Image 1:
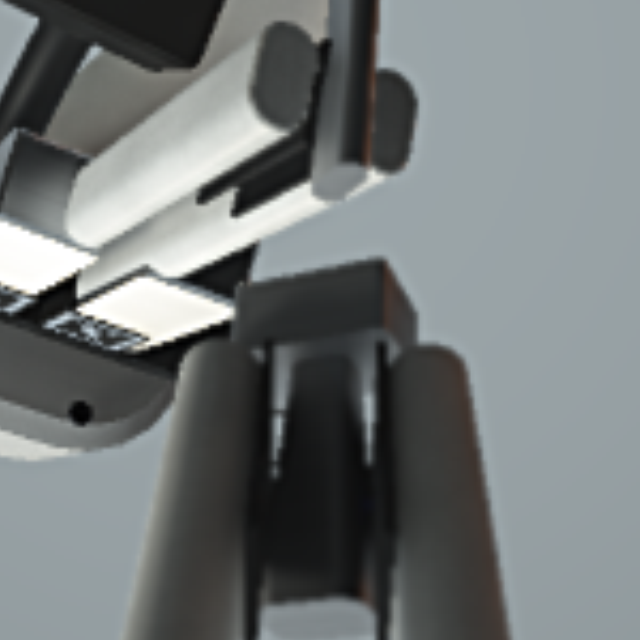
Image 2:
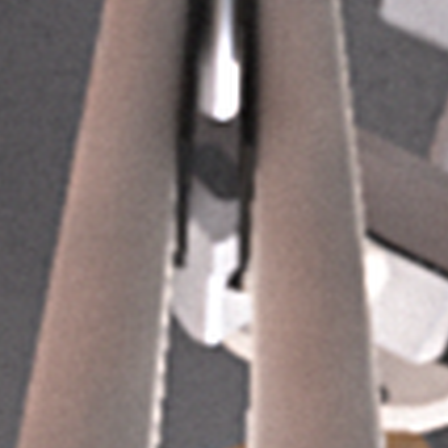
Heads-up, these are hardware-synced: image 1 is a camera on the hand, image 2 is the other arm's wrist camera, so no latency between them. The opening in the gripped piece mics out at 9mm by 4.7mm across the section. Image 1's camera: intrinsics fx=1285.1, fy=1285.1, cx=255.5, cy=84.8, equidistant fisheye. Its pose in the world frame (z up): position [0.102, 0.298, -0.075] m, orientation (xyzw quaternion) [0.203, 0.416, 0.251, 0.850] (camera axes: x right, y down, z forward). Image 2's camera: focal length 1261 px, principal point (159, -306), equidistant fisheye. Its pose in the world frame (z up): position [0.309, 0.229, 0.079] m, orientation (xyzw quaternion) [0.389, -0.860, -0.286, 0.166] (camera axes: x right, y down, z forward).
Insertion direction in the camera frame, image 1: [0.11, -0.78, 0.61]
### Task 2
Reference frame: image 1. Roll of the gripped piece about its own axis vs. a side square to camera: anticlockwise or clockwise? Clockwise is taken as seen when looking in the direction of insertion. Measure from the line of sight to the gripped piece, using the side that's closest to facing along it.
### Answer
Anticlockwise
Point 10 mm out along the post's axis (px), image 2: (216, 146)
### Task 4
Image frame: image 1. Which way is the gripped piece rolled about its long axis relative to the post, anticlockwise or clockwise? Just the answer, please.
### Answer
Clockwise
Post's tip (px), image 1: (339, 183)
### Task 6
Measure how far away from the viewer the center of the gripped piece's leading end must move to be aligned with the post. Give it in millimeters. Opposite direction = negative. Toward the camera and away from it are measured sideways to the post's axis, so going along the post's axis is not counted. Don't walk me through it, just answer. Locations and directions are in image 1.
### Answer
0
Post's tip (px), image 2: (219, 87)
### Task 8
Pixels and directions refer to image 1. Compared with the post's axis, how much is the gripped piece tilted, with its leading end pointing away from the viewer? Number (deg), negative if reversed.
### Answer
5
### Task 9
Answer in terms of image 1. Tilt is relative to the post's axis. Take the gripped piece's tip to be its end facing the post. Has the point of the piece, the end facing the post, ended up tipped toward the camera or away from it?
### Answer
Away from it
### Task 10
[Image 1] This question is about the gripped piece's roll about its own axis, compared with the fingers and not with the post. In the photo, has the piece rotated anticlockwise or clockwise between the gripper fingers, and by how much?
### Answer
It has rotated 21° anticlockwise between the fingers.
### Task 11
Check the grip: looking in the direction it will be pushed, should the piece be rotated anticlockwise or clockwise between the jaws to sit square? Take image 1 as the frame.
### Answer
It should be rotated clockwise between the jaws.
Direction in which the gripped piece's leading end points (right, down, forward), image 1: [0.05, -0.72, 0.69]
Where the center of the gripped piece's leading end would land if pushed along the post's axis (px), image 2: (220, 87)
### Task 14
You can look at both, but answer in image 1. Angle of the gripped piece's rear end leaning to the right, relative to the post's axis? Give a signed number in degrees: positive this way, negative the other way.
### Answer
3
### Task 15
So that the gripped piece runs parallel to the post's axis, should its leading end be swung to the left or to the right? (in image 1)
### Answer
Right
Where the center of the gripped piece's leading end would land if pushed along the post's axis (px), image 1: (338, 182)
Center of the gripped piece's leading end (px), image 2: (217, 171)
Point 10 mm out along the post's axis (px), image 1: (332, 263)
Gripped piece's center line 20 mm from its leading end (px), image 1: (323, 477)
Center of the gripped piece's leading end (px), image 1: (327, 300)
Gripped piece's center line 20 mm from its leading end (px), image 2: (213, 253)
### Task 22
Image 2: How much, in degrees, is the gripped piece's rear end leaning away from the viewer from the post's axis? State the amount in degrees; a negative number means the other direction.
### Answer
6
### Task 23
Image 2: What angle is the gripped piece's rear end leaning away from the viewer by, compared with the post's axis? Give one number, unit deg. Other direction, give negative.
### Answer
6
